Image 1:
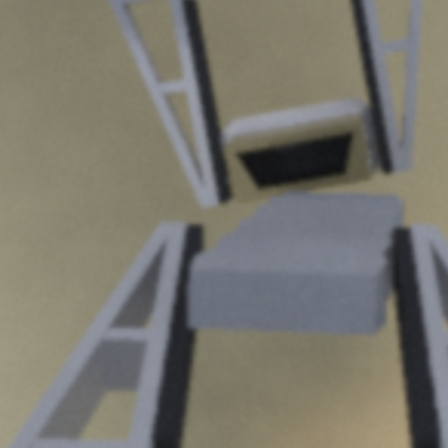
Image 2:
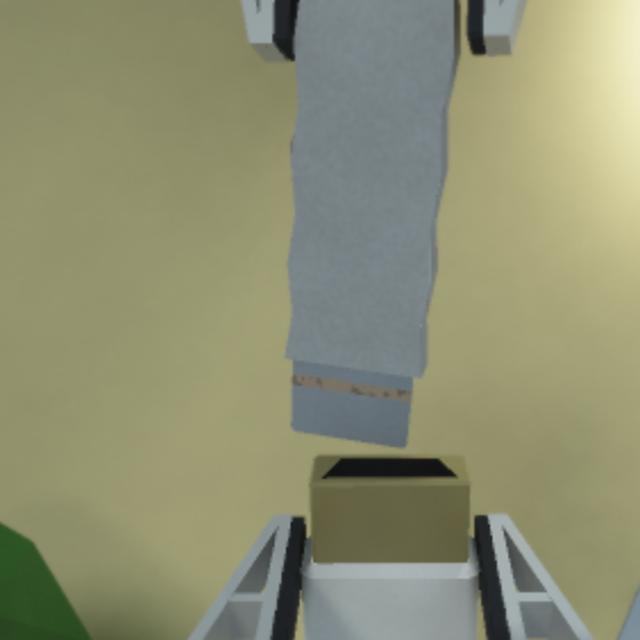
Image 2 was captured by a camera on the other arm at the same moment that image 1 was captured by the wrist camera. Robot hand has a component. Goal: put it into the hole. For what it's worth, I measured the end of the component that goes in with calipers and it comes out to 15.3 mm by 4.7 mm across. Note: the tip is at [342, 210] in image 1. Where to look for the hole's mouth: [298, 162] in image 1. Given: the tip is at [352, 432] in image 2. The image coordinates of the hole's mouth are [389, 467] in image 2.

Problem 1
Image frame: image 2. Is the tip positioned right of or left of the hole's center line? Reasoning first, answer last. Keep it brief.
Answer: Tip at [352, 432], hole at [389, 467]
Gap along the axis ≈ 1.6 mm
Pushed straight in, it lands at [352, 444]
Its miss has a component of 36.9 px left
Scale that way ≈ 7.82 px/mm
Offset = 36.9 / 7.82 = 4.7 mm
=> left
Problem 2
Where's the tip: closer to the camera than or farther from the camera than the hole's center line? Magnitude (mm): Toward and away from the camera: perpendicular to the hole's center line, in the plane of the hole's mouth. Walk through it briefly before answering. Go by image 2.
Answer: Tip at [352, 432], hole at [389, 467]
Gap along the axis ≈ 1.6 mm
Pushed straight in, it lands at [352, 444]
Its miss has a component of 24.4 px farther from the camera
Scale that way ≈ 3.28 px/mm
Offset = 24.4 / 3.28 = 7.4 mm
=> farther, 7.4 mm
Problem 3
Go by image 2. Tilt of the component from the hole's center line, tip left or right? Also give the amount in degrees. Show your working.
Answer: Tip at [352, 432]
30 mm back along its center line: [367, 201]
If it were straight, that would be at [347, 198]
The difference has a component of 20.4 px right
At about 8.56 px/mm, that's 20.4 / 8.56 = 2.4 mm
Its tail end leans asin(2.4 / 30) = 5° that way, so its tip points left
=> left, 5°
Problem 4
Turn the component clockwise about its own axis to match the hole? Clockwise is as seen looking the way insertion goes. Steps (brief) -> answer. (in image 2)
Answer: Across its tip, its midline runs from [300, 424] to [404, 440]
Matched to the hole, that would run from [298, 428] to [405, 436]
So it's rolled about 11° clockwise
=> no
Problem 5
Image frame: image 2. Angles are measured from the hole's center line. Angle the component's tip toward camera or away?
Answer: toward
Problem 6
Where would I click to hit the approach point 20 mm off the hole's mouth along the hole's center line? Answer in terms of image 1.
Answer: [293, 182]
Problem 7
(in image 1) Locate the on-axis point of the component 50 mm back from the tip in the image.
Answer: [301, 272]
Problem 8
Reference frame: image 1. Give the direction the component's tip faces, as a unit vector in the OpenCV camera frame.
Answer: [0.12, -0.03, 0.99]
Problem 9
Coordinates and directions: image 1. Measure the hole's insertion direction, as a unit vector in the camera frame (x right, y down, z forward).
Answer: [0.03, -0.08, 1.00]
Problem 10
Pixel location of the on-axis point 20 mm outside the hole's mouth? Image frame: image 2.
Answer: [389, 311]
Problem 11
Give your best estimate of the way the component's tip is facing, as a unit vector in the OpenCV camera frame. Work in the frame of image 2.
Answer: [-0.07, 0.89, 0.45]
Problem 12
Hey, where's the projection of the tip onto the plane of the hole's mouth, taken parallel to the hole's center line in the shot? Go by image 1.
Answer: [342, 208]
